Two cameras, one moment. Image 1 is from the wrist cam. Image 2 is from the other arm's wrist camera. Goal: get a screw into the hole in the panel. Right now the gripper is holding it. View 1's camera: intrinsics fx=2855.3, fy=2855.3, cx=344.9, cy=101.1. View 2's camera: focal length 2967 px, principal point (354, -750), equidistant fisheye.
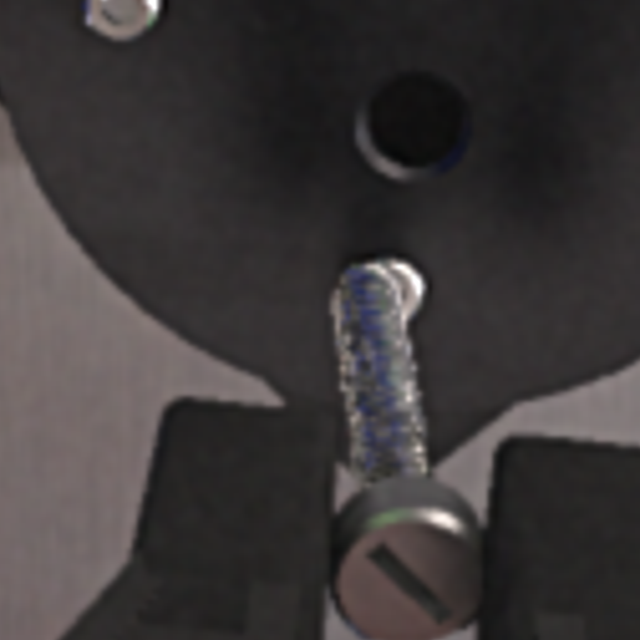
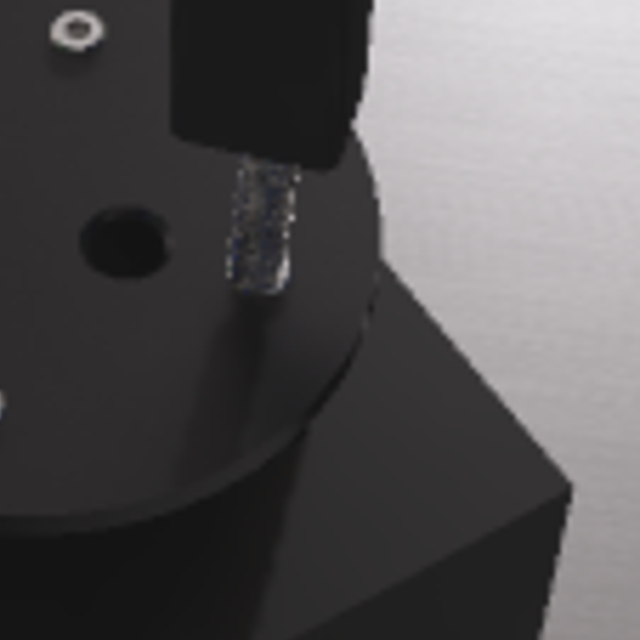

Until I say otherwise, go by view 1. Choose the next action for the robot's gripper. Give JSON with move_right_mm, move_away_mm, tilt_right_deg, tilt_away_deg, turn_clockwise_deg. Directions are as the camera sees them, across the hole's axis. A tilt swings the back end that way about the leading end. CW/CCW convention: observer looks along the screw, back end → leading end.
{"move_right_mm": 2.3, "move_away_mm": -9.6, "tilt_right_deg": -5, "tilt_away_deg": -2, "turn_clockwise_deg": 0}
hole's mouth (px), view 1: (413, 125)
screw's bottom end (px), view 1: (365, 293)
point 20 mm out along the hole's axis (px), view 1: (410, 250)
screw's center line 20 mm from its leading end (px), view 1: (390, 454)
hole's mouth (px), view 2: (126, 242)
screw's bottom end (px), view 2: (254, 274)
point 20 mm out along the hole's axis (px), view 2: (126, 63)
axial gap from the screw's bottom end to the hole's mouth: 2 mm
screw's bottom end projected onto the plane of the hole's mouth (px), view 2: (253, 293)
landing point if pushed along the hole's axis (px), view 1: (366, 279)
